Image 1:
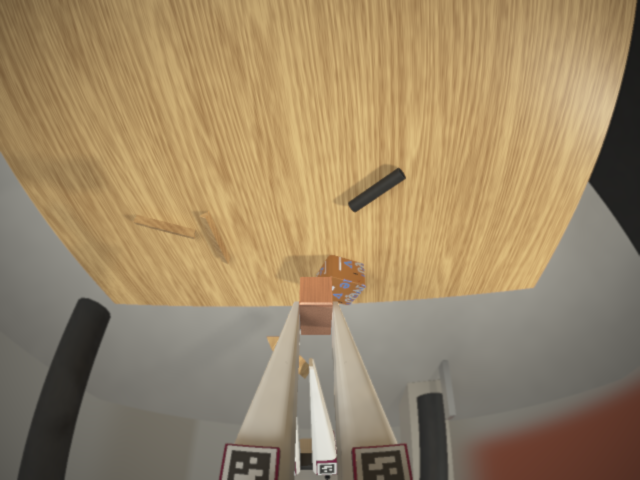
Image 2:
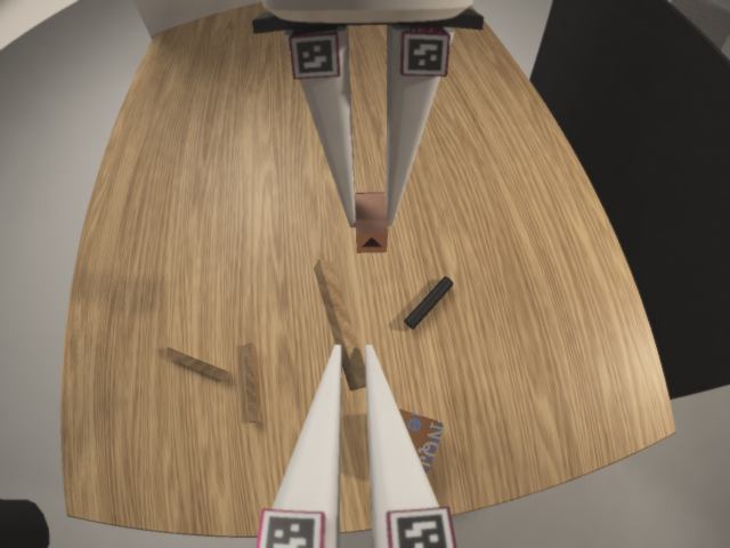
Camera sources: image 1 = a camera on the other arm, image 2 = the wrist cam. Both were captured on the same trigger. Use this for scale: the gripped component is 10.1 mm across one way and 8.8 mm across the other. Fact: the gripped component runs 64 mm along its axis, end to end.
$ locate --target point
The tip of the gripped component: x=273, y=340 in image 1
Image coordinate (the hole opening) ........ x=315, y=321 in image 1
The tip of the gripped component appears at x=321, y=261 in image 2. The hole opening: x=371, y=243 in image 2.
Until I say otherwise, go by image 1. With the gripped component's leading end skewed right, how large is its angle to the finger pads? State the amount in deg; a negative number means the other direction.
-16
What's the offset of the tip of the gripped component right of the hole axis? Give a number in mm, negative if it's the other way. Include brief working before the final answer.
Leading end at x=273, y=340, hole at x=315, y=321
Gap along the axis ≈ 13.1 mm
Pushed straight in, it lands at x=270, y=328
Its miss has a component of 45.8 px left
Scale that way ≈ 1.79 px/mm
Offset = 45.8 / 1.79 = 25.6 mm
Answer: -25.6
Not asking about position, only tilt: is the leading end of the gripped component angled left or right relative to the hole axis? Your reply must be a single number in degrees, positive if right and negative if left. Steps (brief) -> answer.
Leading end at x=273, y=340
50 mm back along its center line: x=300, y=366
If it were straight, that would be at x=280, y=375
The difference has a component of 20.5 px right
At about 1.4 px/mm, that's 20.5 / 1.4 = 14.6 mm
Its tail end leans asin(14.6 / 50) = 17° that way, so its leading end points left
Answer: -17
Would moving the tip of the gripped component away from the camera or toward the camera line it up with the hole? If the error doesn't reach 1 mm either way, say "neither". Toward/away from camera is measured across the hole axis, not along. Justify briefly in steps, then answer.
Image 1: leading end at x=273, y=340, hole at x=315, y=321
Image 2: leading end at x=321, y=261, hole at x=371, y=243
Let g be the gap along the axis, d the offset away from image 1's camera, and s the offset to the right in image 1
s ≈ -25.6 mm
In image 1 it looks 11.7 mm out along the axis: 0.56 g - 0.83 d - 0.1 s = 11.7
In image 2 it looks 7.8 mm out along the axis: 0.84 g + 0.54 d + 0.08 s = 7.8
Solving: g = 13.1 mm, d = -2.2 mm
Answer: Away
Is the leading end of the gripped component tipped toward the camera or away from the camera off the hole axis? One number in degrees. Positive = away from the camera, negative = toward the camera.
-6
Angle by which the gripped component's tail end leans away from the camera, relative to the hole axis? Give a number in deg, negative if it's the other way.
6
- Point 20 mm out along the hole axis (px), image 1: x=315, y=339
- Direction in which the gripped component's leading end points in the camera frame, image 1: [-0.28, -0.62, -0.73]
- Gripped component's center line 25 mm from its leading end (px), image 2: x=335, y=308
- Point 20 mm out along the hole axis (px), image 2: x=373, y=278
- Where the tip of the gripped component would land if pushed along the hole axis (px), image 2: x=322, y=239
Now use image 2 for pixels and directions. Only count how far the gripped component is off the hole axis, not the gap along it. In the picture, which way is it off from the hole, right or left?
left
